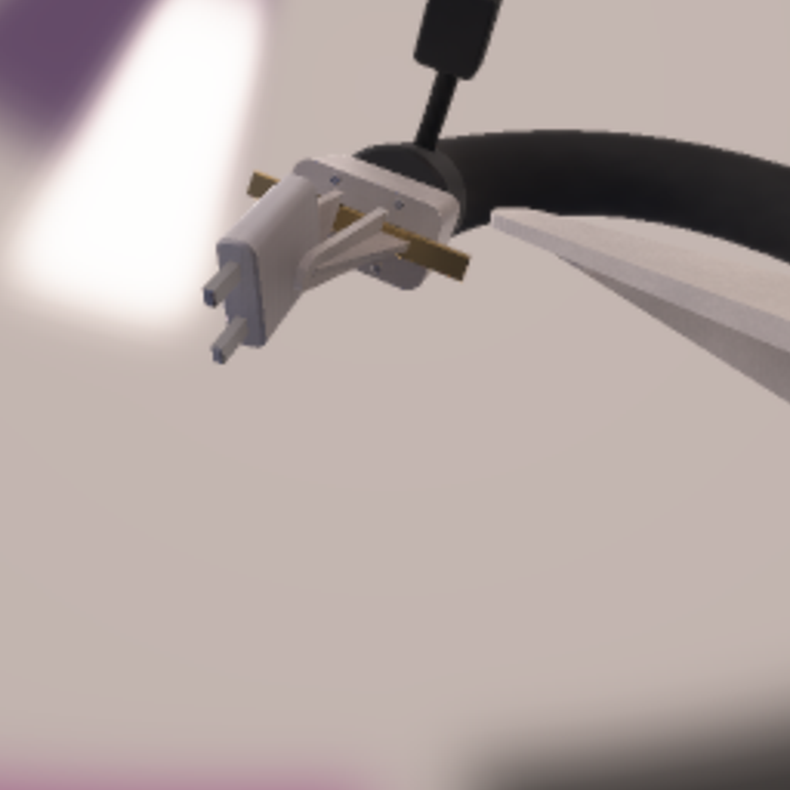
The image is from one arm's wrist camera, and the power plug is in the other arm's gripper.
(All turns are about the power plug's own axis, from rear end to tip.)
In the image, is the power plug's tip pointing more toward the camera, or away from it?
Toward

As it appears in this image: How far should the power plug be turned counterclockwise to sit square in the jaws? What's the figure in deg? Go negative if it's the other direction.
-12.3

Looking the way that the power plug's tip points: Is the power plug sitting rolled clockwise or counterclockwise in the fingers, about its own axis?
Clockwise

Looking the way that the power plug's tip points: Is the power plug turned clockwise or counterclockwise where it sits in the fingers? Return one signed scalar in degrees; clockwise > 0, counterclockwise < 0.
12.3
